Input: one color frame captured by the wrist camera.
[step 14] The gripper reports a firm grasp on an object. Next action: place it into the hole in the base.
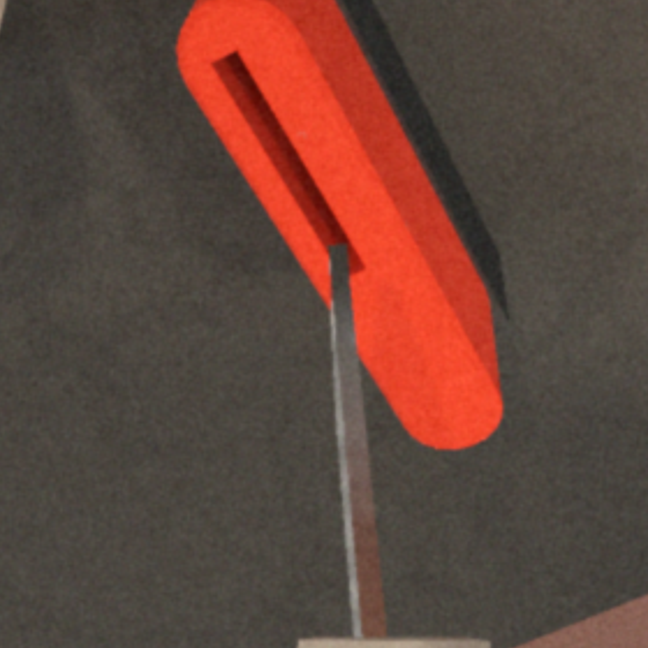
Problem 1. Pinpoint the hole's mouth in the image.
(293, 172)

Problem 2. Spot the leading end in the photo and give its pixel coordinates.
(340, 336)

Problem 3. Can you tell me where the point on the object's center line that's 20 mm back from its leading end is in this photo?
(351, 454)

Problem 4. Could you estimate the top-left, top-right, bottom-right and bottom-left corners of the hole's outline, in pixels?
(210, 63), (236, 49), (367, 268), (343, 279)

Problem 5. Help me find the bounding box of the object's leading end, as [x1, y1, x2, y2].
[327, 242, 350, 412]

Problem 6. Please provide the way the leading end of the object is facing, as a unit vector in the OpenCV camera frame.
[-0.11, -0.78, 0.62]

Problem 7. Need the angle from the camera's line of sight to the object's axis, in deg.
50°

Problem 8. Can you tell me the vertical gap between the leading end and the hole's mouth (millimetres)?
18.9 mm

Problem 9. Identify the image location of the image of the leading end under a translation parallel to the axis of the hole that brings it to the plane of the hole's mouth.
(346, 266)

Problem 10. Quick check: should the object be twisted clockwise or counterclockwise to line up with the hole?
counterclockwise

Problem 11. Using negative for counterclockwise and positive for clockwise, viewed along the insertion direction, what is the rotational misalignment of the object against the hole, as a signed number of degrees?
+27°

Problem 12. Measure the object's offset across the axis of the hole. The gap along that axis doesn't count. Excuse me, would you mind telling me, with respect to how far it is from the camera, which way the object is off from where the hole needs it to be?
Too far from the camera

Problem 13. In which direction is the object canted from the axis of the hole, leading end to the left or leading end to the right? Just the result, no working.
Left

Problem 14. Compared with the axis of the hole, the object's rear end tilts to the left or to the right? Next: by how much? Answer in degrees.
Right, 9°

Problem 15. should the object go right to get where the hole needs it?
no

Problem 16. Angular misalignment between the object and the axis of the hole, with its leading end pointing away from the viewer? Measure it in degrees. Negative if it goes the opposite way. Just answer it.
-14
